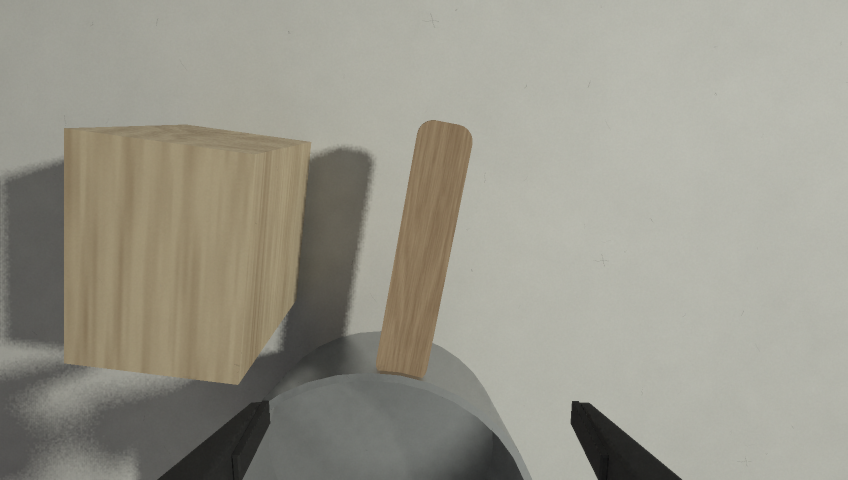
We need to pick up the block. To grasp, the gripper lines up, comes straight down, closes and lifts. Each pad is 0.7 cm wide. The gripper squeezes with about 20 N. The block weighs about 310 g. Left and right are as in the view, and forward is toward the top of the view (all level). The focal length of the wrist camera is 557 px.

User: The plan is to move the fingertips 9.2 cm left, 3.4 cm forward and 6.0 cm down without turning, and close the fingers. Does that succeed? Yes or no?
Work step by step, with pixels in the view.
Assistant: Open fingertips: [64, 250] and [293, 250]
Their height above the table: 7.8 cm
Way in: clear.
The fingers overlap it by 1.9 cm from their tips.
Width at the pads: 6.3 cm
Once gripped, the pads press on it about 5° from head-on.
Weight: about 310 g
Center of mass: [208, 234], 0.0 cm horizontally from the middle of where it's gripped
The pads can hold that.
Answer: Yes

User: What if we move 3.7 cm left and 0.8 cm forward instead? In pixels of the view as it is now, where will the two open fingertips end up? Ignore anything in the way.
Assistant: [138, 387] and [442, 387]
